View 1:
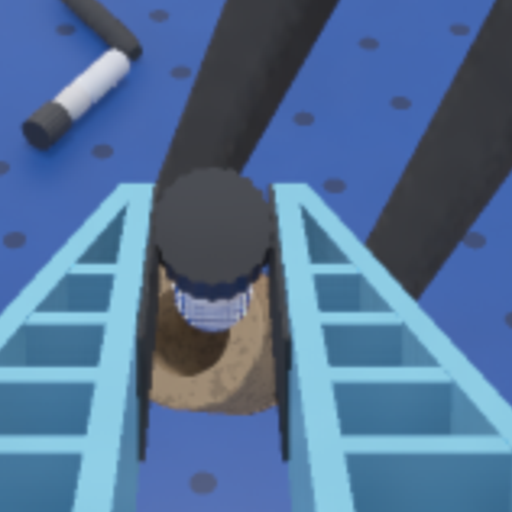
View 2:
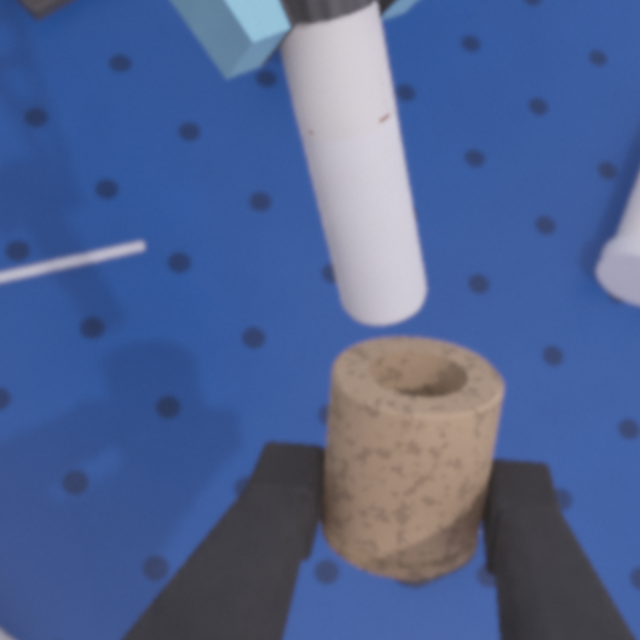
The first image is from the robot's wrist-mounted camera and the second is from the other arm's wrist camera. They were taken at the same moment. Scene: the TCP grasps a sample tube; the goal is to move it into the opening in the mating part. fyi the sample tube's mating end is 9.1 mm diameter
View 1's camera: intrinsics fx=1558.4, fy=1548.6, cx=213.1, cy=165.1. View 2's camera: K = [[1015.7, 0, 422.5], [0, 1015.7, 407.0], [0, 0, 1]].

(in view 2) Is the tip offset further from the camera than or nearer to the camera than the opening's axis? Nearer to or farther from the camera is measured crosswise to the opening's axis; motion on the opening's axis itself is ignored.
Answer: Nearer
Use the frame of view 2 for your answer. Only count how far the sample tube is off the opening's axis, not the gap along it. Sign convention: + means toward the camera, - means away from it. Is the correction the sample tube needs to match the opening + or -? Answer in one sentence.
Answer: The correction is -.
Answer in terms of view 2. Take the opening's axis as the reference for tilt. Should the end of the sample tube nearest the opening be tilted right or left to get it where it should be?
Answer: left
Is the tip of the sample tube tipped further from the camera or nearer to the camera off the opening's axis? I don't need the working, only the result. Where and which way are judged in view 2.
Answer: Further
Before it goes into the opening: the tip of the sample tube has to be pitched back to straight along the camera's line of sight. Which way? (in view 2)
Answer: Toward the lens
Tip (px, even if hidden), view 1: [213, 294]
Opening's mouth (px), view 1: [186, 330]
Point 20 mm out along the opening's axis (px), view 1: [128, 316]
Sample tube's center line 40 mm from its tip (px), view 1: [213, 232]
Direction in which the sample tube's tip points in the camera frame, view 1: [0.00, 0.23, 0.97]
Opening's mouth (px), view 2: [418, 373]
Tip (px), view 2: [385, 301]
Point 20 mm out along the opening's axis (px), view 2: [438, 212]
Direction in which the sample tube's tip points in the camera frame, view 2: [0.15, 0.75, 0.65]
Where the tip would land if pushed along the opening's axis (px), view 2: [376, 395]
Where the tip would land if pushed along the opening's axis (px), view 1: [242, 304]
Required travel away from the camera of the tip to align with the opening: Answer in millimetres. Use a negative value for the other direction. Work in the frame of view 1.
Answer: +6.5
